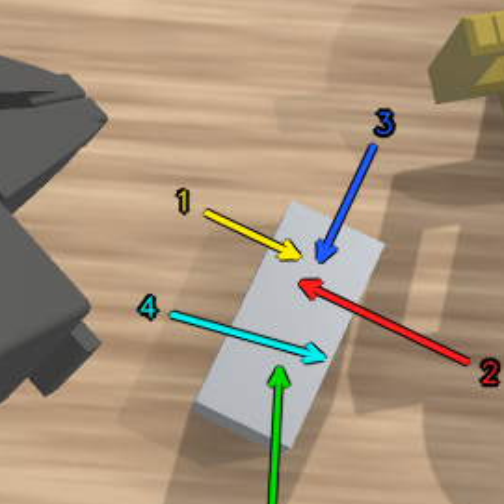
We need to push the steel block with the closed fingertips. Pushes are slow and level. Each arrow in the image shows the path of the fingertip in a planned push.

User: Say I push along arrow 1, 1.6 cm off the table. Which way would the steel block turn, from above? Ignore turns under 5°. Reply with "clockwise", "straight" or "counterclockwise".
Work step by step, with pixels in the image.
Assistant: The push goes from (206, 213) to (297, 256).
In the image, it goes mostly right.
The center of mass is at (284, 329).
The push's line passes above the center of mass.
Pushing right, above the center of mass, turns it clockwise.
Answer: clockwise
